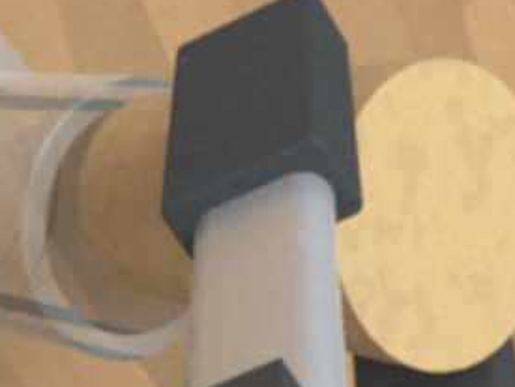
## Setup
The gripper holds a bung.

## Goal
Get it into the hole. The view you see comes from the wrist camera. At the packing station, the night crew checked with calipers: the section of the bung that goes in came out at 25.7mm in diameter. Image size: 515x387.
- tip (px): [163, 192]
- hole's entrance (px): [141, 217]
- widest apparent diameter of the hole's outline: 235 px
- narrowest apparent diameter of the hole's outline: 181 px
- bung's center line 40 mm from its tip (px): [416, 210]
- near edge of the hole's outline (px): [46, 206]
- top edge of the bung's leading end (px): [175, 93]
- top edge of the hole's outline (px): [156, 102]
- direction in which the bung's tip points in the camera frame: [-0.63, 0.10, 0.77]
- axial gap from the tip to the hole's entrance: 4.0 mm
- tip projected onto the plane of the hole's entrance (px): [140, 190]
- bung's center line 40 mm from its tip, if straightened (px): [438, 224]
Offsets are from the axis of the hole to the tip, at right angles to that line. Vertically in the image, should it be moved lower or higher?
Lower
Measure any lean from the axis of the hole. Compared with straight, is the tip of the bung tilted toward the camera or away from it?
The tip is tilted 4.3° away from the camera.
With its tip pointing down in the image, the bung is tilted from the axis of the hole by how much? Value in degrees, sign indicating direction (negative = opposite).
+1.3
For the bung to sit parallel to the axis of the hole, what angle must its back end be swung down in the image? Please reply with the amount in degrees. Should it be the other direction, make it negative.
+1.3
